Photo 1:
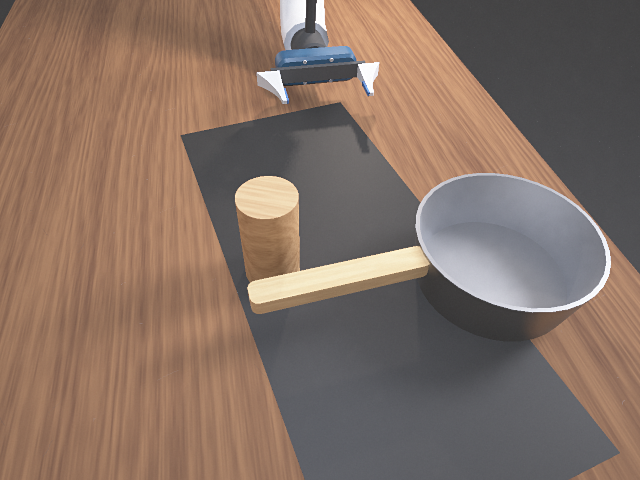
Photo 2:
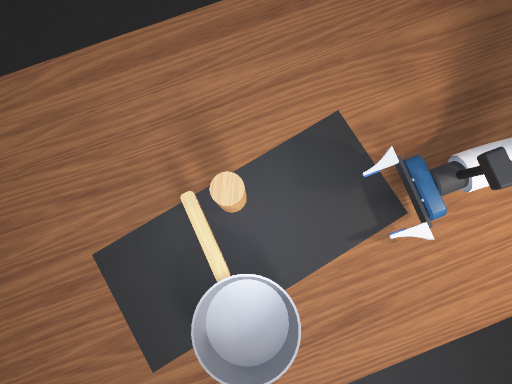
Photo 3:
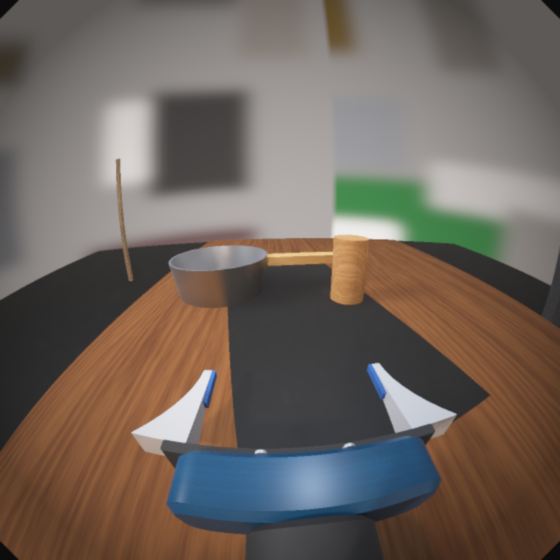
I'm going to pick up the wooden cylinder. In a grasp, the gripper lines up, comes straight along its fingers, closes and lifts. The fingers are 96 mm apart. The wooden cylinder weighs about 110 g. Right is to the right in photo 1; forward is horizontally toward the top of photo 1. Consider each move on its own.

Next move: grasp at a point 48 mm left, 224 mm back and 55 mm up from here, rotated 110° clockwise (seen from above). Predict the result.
The fingers miss it, and close on air.

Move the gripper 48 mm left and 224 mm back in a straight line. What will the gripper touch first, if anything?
Nothing

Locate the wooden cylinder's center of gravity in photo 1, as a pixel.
[270, 236]

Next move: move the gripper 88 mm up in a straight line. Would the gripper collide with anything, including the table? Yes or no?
No

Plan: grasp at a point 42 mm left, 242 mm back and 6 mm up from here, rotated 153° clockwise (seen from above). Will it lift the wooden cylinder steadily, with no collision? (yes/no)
no

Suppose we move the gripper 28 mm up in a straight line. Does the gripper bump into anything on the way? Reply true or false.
false
